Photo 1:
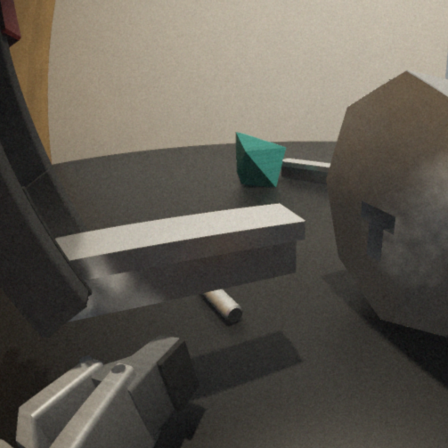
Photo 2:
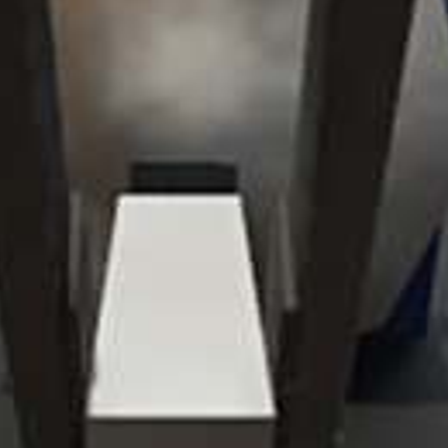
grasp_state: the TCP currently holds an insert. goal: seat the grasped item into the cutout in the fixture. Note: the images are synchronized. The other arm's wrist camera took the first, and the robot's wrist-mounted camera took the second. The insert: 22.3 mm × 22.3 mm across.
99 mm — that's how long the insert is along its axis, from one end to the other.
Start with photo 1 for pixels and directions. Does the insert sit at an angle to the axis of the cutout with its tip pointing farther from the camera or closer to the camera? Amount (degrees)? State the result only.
Farther, 2°
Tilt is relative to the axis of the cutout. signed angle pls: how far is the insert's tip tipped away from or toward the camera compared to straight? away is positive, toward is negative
+2°
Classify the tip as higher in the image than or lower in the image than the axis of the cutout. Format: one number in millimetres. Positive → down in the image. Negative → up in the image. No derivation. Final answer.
-4
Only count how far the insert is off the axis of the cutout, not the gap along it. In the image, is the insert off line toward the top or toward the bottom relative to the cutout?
Toward the top
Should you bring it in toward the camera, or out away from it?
Out away from it
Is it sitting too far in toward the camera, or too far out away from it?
Too far in toward the camera
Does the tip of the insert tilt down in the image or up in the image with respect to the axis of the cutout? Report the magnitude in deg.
Down, 1°
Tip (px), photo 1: [291, 240]
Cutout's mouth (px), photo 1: [375, 234]
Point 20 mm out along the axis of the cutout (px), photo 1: [336, 242]
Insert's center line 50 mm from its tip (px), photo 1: [155, 265]
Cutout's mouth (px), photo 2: [183, 217]
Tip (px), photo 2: [179, 256]
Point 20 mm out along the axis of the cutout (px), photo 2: [181, 246]
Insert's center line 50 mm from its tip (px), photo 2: [179, 351]
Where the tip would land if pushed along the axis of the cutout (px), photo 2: [182, 196]
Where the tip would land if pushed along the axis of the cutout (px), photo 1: [376, 224]
